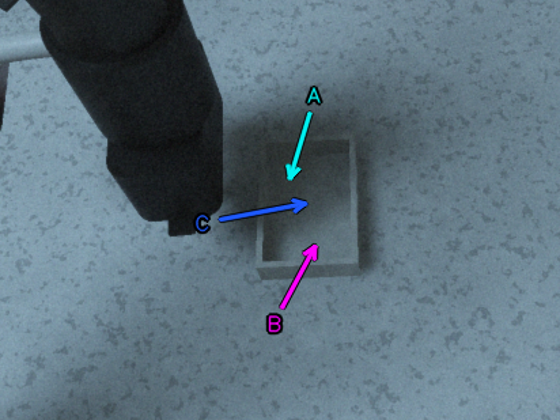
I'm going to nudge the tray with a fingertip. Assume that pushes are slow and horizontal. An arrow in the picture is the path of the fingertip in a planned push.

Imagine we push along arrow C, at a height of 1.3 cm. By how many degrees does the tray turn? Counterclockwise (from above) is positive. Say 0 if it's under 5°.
0

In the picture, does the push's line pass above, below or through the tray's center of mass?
Through it

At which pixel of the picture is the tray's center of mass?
[309, 207]

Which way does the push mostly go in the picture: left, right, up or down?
right

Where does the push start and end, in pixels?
From [220, 219] to [304, 203]
